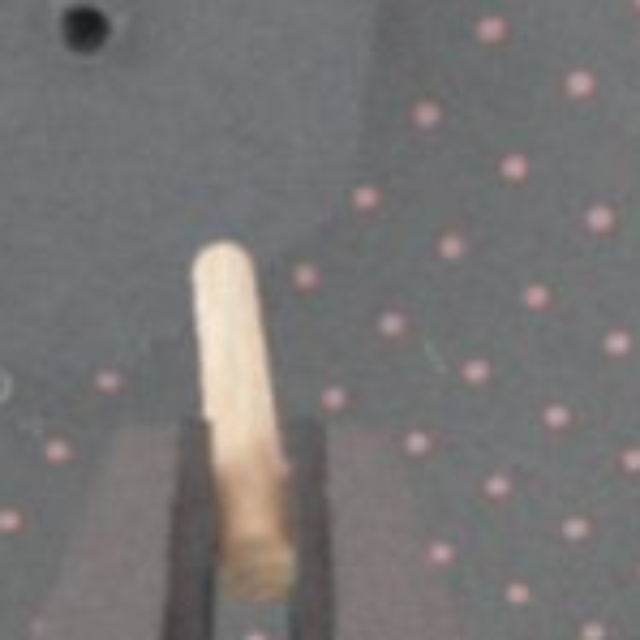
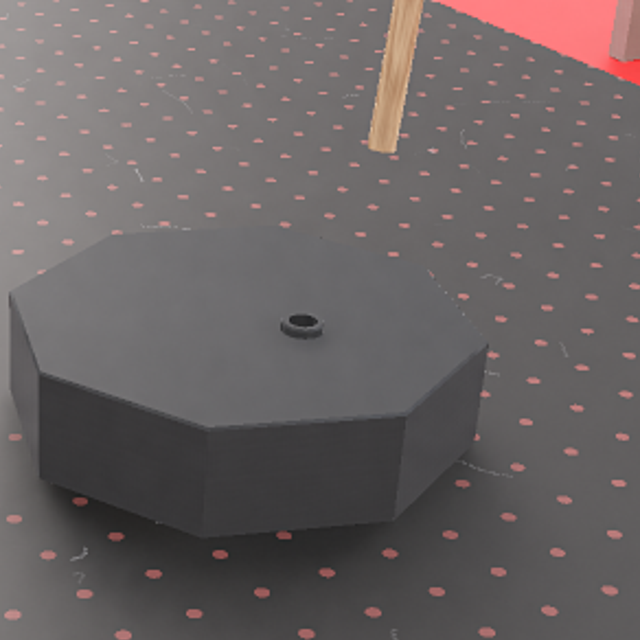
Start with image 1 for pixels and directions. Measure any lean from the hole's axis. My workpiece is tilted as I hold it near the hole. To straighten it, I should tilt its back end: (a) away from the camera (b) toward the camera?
a
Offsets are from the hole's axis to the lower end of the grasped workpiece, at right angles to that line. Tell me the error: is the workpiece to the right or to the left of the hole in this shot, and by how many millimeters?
To the right, 15.1 millimeters
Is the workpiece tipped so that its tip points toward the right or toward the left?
Its tip points toward the left.
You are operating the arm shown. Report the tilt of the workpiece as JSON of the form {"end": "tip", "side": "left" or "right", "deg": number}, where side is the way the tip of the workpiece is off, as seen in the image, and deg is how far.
{"end": "tip", "side": "left", "deg": 2}
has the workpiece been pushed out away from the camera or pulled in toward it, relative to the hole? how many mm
pushed out away from the camera, 6.0 mm
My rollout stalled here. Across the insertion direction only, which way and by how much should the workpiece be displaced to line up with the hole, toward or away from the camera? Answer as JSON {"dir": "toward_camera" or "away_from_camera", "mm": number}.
{"dir": "toward_camera", "mm": 6.0}
